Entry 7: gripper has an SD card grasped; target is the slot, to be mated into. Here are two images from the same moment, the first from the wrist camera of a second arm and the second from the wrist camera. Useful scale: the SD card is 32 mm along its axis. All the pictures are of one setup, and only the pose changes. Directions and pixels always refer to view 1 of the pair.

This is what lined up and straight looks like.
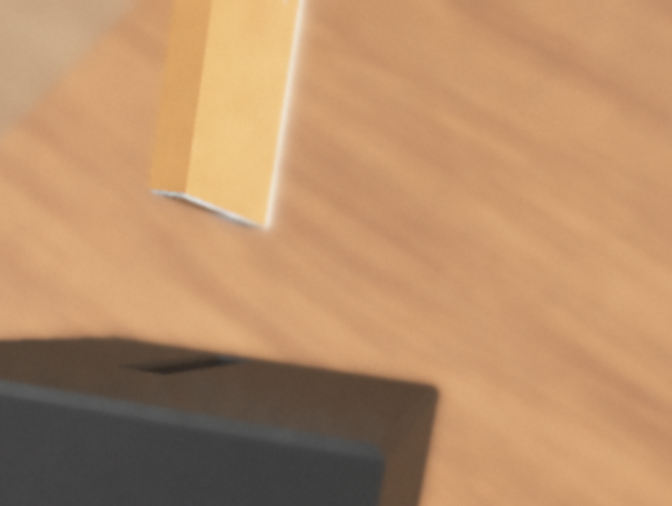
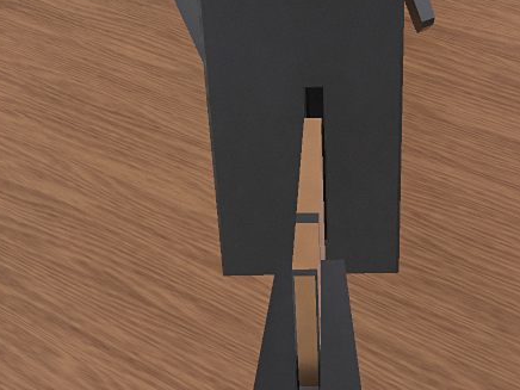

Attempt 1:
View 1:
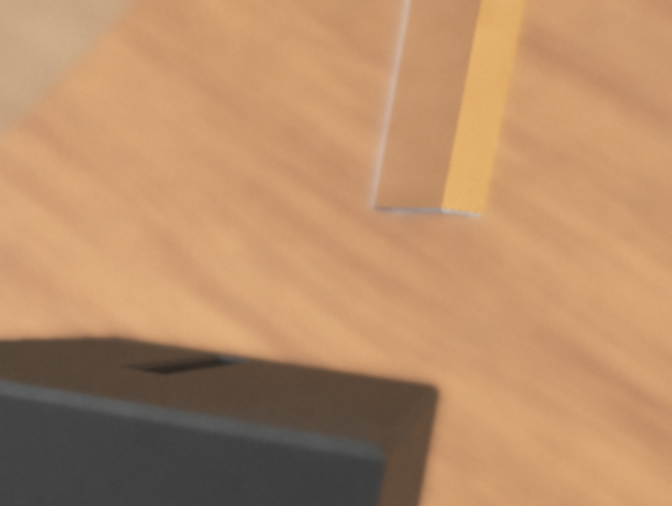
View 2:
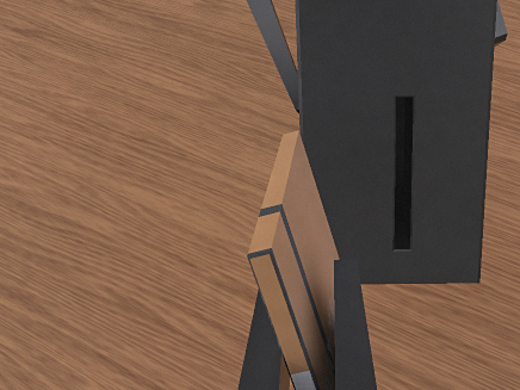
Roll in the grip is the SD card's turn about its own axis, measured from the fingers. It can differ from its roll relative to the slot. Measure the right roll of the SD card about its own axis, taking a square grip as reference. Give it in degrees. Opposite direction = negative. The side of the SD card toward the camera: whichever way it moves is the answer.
+15
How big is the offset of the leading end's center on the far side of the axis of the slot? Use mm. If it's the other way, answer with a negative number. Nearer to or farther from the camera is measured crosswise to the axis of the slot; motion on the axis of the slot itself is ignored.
-2
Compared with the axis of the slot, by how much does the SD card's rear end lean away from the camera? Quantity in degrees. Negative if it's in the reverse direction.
-4

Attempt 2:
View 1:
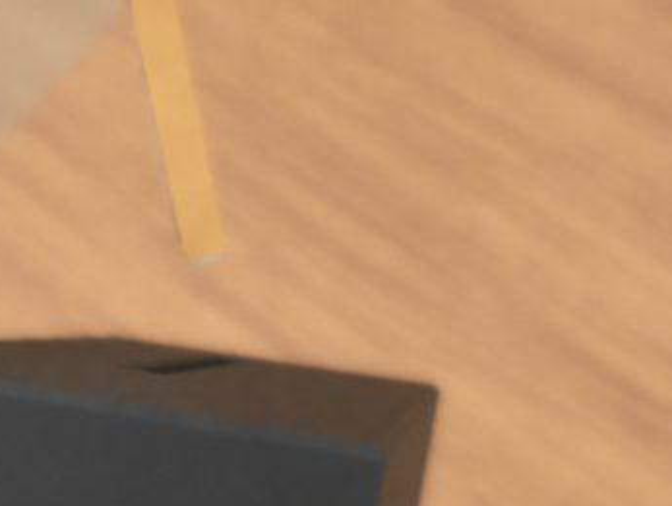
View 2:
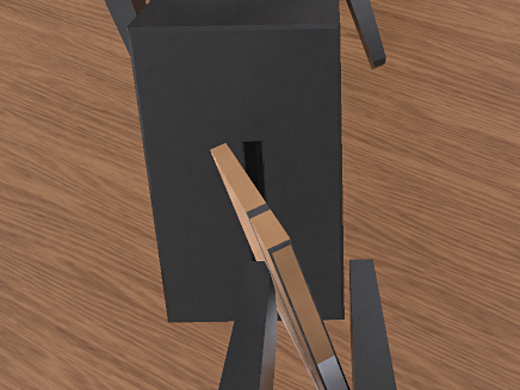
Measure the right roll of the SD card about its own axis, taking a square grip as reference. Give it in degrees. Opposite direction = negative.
+18
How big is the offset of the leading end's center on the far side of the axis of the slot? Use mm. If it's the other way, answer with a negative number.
-3
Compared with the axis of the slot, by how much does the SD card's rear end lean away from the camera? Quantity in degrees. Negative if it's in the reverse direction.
-6
